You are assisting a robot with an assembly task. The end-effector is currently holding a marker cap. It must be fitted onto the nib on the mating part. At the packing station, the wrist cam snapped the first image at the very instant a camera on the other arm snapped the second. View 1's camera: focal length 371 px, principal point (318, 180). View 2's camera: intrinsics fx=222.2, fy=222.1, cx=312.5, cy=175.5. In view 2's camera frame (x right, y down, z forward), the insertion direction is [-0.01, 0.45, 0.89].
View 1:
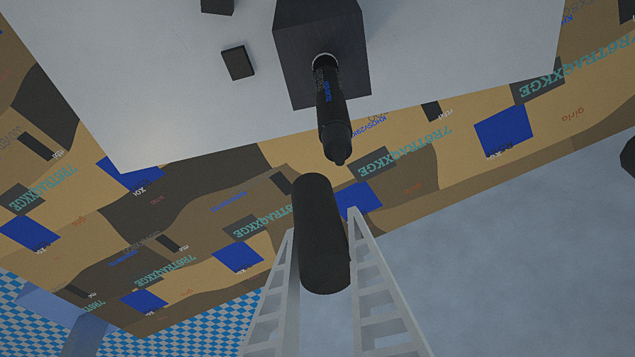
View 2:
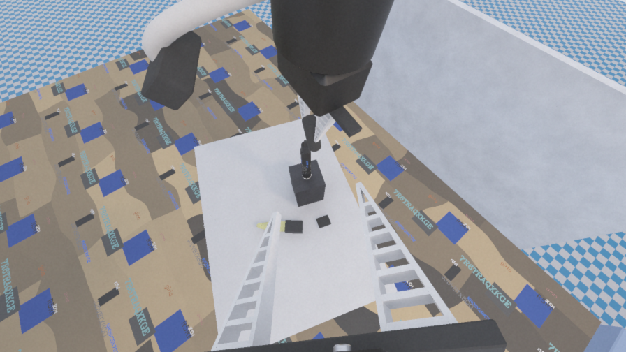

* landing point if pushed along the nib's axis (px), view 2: (314, 147)
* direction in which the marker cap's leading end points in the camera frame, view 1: [-0.12, -0.51, 0.85]
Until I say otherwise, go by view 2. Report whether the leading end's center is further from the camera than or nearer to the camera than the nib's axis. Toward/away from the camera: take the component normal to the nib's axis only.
nearer
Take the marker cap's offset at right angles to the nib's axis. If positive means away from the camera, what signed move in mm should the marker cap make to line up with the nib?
+10.4 mm
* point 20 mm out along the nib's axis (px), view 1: (345, 195)
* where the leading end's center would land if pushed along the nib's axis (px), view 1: (311, 185)
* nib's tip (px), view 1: (339, 162)
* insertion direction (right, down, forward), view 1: [-0.05, -0.63, 0.78]
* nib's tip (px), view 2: (305, 141)
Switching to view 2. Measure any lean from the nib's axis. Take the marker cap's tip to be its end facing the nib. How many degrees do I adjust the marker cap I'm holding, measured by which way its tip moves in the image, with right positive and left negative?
-8.2°
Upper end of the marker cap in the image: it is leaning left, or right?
left
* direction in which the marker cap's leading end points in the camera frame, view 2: [0.14, 0.50, 0.86]
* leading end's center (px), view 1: (311, 190)
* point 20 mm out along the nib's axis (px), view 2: (304, 131)
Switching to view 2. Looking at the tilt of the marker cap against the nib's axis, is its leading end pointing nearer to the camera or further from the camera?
nearer
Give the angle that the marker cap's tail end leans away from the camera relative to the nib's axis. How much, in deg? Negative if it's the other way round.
3.7
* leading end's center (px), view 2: (314, 146)
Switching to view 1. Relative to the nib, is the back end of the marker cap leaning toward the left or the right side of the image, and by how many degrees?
Toward the right side, 5.0 degrees
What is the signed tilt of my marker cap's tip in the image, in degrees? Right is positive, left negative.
-5.0°
